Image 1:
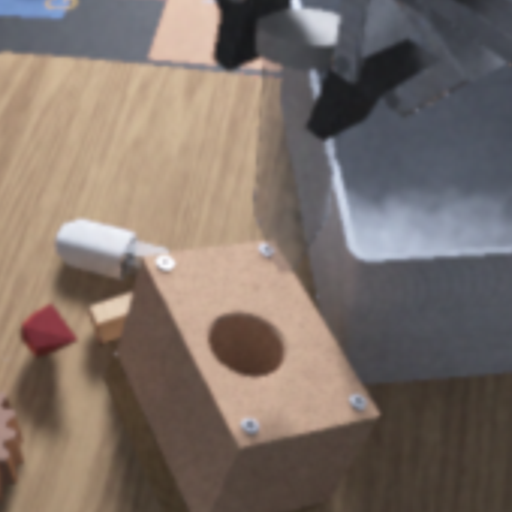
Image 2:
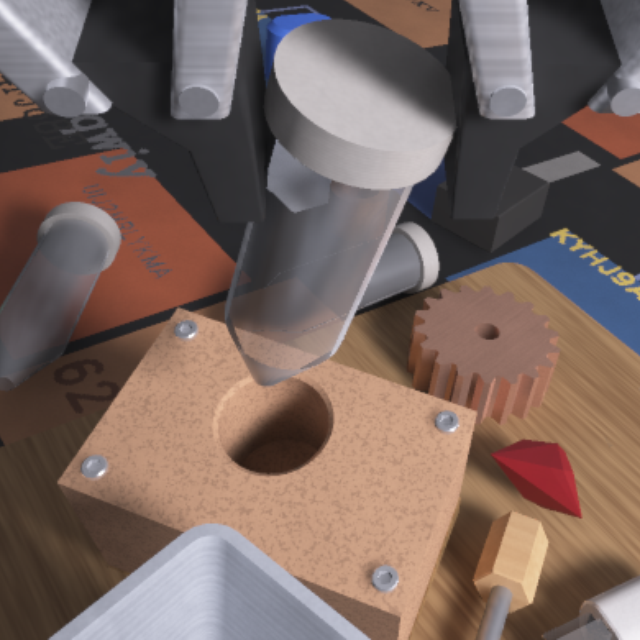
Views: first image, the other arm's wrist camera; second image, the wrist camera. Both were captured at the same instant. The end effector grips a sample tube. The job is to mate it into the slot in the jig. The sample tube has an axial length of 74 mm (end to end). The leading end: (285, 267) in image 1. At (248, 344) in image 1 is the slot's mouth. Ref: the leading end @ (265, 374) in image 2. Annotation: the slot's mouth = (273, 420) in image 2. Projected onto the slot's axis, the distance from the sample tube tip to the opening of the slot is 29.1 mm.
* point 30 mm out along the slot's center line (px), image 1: (276, 275)
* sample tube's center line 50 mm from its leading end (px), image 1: (300, 111)
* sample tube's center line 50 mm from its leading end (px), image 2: (327, 203)
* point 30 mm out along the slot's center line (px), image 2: (262, 346)
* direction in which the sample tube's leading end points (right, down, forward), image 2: [-0.34, 0.62, 0.71]
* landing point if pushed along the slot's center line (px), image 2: (276, 444)
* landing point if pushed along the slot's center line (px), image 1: (257, 333)

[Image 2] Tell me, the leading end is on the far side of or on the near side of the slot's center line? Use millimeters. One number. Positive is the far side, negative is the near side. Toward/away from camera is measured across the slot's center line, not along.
-6

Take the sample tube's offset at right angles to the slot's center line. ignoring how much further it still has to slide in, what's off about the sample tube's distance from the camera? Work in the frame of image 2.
it's too close

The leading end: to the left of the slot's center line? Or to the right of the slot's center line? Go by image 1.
right

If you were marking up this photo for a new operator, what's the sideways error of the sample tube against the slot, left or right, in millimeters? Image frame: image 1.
Right, 2 mm

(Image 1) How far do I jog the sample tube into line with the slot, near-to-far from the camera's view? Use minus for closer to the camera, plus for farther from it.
-6 mm

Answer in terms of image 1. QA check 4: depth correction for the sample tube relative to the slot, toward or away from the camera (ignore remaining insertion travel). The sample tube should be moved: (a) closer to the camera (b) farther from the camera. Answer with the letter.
a
